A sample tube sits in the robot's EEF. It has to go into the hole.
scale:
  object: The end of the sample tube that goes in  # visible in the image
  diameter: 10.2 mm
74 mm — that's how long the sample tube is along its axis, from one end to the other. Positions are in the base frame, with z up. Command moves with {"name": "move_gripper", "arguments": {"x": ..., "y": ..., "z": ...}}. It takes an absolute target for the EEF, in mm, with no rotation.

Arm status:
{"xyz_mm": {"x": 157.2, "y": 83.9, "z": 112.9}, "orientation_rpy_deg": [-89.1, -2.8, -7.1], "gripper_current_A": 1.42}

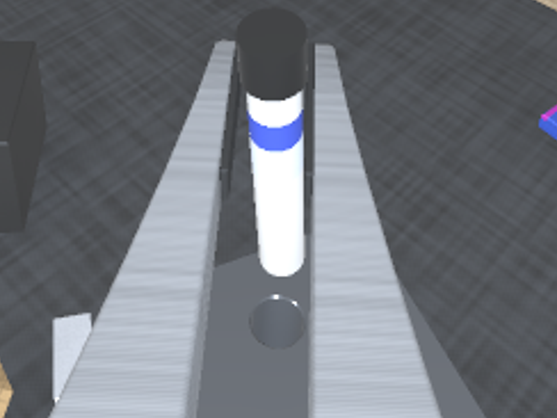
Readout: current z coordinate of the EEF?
112.9 mm
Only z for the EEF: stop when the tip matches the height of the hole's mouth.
{"name": "move_gripper", "arguments": {"x": 157.2, "y": 83.9, "z": 89.2}}
